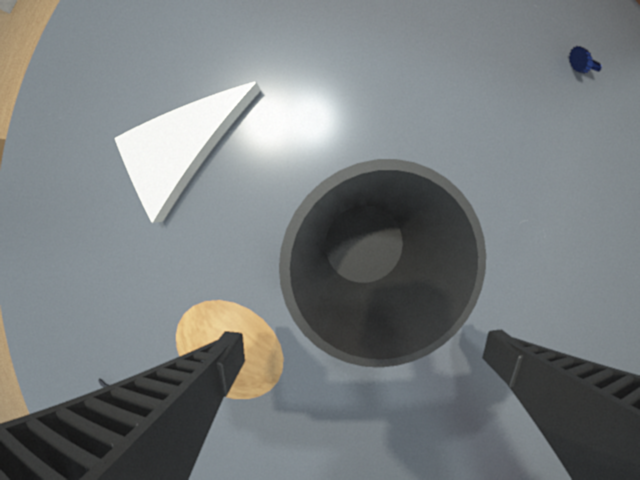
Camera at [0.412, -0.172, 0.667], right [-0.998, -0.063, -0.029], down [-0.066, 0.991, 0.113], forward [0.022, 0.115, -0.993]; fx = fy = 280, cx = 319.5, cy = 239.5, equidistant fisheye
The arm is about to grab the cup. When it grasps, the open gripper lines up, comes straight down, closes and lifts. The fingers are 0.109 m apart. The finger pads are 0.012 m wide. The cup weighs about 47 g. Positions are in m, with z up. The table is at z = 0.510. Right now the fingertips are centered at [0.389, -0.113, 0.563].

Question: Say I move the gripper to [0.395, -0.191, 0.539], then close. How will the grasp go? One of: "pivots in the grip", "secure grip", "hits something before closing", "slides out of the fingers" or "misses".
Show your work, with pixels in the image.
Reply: Open fingertips: [249, 167] and [471, 176]
Their height above the table: 0.029 m
Way in: clear.
The fingers overlap it by 0.041 m from their tips.
They meet a corner or a slope.
That's too steep for friction to hold.
Answer: slides out of the fingers
